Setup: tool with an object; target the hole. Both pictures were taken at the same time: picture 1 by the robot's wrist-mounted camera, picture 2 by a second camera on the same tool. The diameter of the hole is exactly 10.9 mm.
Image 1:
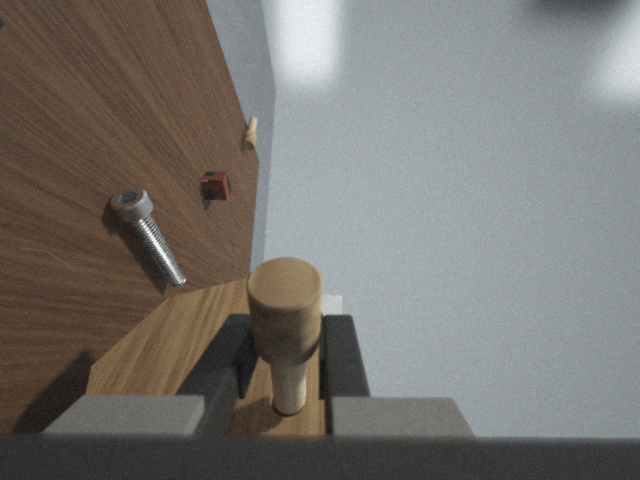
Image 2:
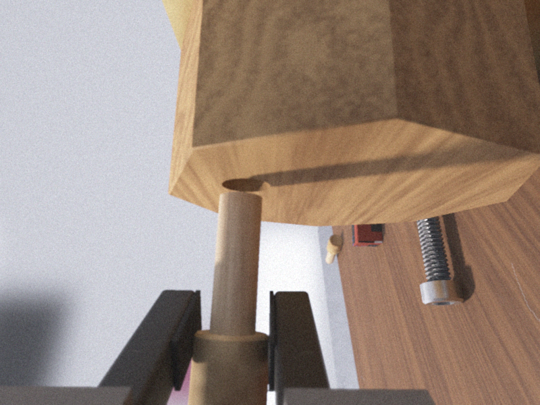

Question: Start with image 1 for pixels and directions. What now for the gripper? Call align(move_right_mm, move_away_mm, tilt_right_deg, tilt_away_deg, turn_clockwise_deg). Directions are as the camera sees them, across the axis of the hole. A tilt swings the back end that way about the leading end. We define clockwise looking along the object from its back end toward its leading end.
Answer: align(-0.6, 1.4, -1, 0, 0)
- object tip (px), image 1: (289, 397)
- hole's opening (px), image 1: (287, 397)
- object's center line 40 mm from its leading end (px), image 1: (285, 305)
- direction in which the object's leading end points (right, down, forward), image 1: [-0.04, 0.80, 0.60]
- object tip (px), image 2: (241, 197)
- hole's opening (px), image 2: (245, 185)
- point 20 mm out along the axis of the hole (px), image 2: (242, 276)
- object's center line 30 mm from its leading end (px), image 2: (232, 342)
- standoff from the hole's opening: 3.1 mm
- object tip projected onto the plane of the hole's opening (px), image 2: (241, 183)
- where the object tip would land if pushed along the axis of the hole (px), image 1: (290, 402)
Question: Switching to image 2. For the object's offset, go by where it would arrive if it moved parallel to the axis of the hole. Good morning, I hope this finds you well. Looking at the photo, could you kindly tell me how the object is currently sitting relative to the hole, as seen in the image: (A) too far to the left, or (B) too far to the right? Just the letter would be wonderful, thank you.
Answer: A
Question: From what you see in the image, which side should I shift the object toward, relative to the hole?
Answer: The right
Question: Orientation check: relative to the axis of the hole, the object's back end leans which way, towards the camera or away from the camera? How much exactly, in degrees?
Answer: 0 deg
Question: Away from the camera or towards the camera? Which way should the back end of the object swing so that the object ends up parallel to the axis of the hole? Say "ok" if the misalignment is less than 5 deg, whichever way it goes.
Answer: ok
